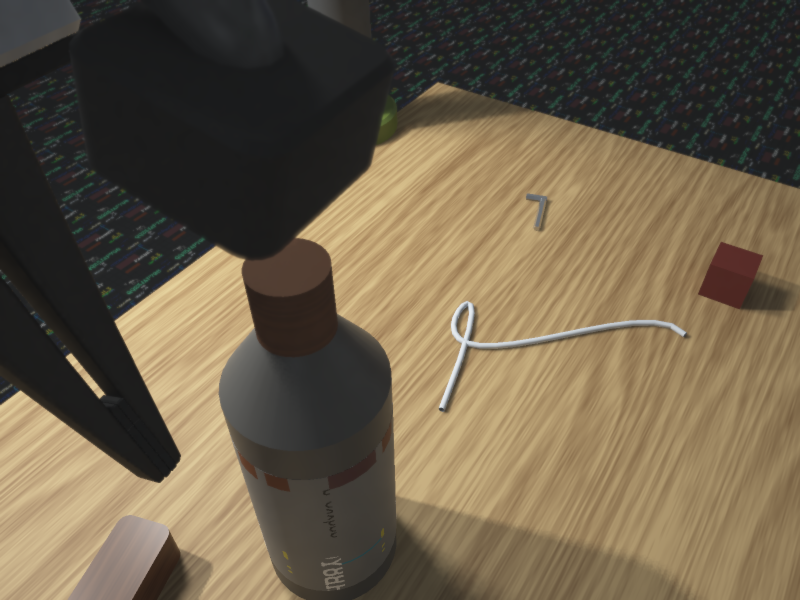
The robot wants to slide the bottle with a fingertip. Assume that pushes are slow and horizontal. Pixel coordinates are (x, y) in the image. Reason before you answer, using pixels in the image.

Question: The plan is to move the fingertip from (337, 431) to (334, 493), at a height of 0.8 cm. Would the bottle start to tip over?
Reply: Center of mass: (319, 456)
The push is 0.8 cm up, and the edge of the base is 3.2 cm past the center of mass.
Tipping takes table friction over about 4.0, and most tables have less.
Answer: No
